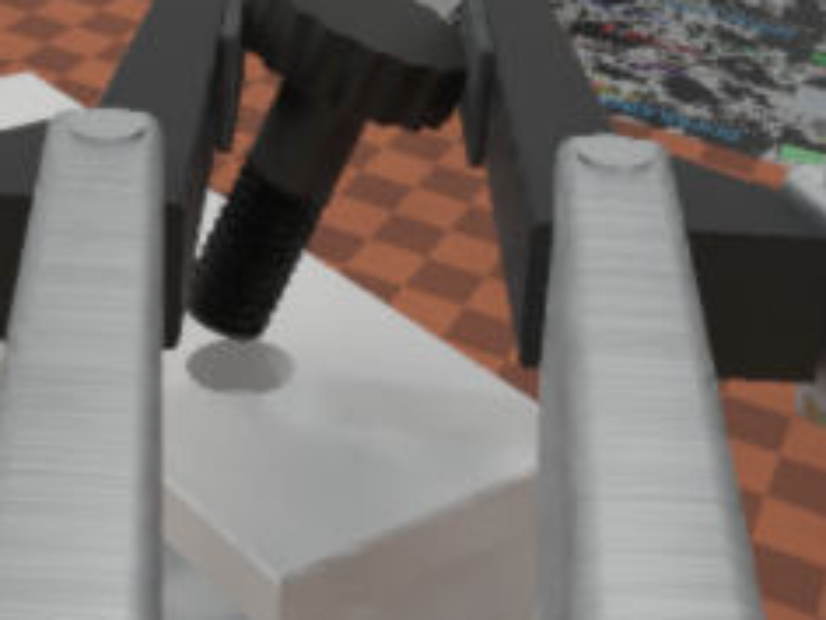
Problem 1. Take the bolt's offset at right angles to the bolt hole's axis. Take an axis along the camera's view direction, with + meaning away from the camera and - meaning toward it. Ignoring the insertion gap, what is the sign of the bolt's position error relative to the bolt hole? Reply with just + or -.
-
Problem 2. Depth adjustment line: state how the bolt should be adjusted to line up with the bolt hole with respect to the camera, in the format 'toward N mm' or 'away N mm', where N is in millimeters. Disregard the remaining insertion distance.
away 2.1 mm
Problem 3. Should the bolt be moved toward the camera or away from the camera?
away from the camera
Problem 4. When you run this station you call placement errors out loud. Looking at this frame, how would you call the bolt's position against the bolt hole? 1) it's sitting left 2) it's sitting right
1
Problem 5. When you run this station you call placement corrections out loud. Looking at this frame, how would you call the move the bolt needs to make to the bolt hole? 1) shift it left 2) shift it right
2
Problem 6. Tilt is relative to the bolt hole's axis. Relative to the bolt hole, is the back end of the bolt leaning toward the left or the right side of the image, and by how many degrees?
Toward the right side, 21 degrees
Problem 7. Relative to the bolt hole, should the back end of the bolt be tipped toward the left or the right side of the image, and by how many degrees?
Toward the left side, 21 degrees
